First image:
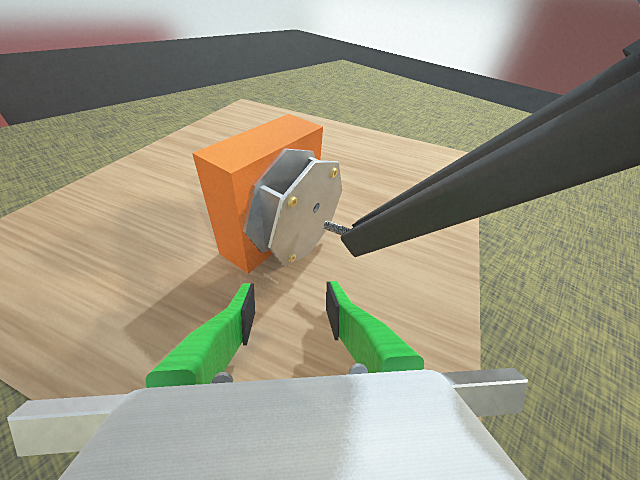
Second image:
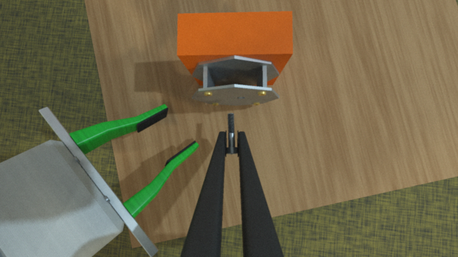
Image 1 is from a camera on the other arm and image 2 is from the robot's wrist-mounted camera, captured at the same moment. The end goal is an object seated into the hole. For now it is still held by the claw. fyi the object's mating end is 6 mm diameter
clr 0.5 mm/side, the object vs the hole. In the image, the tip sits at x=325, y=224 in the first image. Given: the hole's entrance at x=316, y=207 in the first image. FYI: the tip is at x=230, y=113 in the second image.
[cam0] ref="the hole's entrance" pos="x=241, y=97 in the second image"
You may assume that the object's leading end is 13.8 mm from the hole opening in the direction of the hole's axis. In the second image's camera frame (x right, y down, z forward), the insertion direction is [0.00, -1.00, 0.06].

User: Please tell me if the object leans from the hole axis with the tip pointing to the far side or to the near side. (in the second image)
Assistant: far side
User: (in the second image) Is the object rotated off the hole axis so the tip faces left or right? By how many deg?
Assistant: left, 2 deg
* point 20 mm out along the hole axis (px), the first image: x=342, y=220
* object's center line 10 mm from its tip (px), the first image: x=339, y=229
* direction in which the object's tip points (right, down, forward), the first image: [-0.83, -0.35, 0.43]
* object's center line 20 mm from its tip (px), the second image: x=231, y=136
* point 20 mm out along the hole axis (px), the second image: x=241, y=120
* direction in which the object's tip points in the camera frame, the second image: [-0.03, -0.99, 0.17]
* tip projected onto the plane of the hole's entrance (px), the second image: x=230, y=97
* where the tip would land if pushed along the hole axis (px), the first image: x=308, y=215
